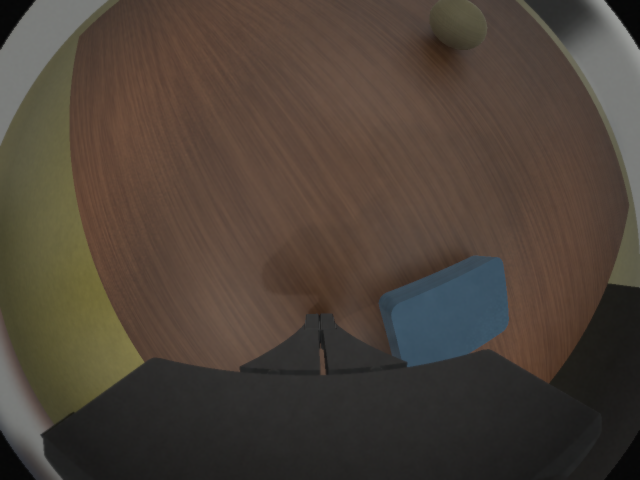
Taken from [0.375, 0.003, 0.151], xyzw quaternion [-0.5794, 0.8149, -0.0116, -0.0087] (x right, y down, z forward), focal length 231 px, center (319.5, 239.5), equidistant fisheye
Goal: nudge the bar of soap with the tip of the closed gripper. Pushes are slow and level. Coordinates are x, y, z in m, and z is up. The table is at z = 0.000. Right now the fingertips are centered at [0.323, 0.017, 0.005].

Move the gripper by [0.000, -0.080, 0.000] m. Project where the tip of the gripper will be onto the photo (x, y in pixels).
[426, 280]

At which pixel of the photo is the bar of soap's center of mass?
[450, 314]

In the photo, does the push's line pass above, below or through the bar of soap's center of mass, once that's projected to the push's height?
Above it

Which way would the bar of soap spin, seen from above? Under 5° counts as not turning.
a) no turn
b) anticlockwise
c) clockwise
c
